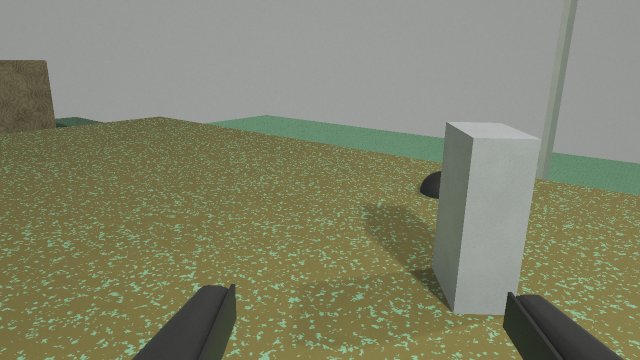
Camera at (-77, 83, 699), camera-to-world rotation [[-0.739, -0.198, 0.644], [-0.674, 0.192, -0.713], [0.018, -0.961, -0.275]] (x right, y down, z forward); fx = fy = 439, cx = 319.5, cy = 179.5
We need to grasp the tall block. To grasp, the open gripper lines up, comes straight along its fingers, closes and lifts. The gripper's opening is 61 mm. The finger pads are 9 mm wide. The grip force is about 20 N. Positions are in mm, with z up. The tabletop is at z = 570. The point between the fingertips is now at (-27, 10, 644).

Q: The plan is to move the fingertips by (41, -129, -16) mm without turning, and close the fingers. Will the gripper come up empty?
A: Yes
